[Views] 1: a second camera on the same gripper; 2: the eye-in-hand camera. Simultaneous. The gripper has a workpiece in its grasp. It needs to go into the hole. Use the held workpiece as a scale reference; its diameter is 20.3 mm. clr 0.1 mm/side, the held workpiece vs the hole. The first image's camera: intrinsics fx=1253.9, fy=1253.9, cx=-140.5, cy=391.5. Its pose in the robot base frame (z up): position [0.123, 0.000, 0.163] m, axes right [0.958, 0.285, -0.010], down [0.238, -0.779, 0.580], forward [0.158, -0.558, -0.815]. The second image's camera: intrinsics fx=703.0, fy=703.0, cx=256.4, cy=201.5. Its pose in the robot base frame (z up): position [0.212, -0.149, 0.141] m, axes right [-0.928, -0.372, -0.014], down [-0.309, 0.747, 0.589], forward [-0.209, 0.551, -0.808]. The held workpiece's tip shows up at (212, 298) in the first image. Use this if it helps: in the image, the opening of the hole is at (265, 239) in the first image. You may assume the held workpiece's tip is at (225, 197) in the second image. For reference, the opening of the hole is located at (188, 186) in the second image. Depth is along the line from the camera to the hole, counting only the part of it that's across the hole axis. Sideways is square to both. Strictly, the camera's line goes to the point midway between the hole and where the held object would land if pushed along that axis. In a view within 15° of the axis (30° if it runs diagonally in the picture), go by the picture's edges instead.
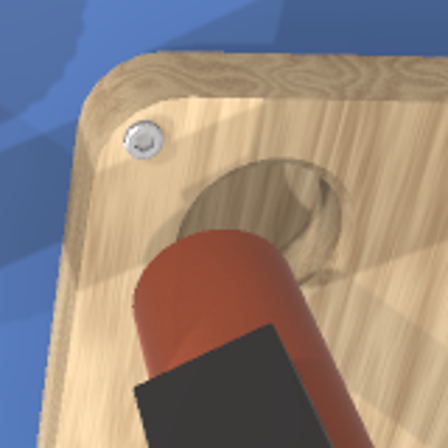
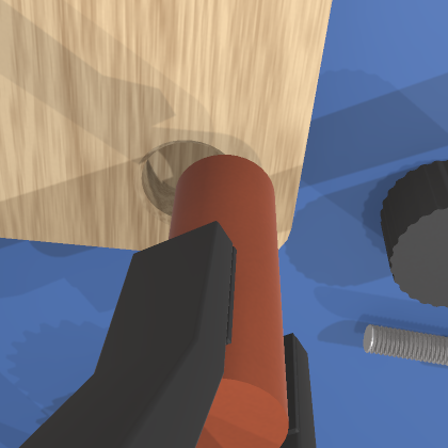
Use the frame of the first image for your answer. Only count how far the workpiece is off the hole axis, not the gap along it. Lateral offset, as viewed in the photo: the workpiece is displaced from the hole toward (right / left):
Left

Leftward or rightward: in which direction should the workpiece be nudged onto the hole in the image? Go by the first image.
Rightward

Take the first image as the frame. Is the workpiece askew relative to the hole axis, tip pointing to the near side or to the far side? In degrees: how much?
0 deg

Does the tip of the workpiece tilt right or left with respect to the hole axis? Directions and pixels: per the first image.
right

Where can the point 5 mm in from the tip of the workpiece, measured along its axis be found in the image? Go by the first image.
(220, 320)

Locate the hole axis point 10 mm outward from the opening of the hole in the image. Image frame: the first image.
(285, 278)

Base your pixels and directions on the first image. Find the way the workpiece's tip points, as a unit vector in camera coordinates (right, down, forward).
[0.04, -0.59, 0.80]

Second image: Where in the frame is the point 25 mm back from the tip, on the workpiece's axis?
(221, 278)

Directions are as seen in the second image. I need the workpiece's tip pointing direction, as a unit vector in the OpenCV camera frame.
[-0.01, -0.58, 0.82]

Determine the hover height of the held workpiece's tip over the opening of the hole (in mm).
8

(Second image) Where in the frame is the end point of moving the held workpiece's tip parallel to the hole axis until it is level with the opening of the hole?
(227, 174)

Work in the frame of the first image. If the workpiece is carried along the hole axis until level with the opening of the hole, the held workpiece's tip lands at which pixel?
(198, 266)

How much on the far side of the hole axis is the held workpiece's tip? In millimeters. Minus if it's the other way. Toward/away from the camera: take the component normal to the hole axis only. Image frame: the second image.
-4

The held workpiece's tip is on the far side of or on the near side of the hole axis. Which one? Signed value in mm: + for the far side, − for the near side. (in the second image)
-4

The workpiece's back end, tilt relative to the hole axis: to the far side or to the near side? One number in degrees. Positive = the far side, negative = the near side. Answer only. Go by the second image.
-1
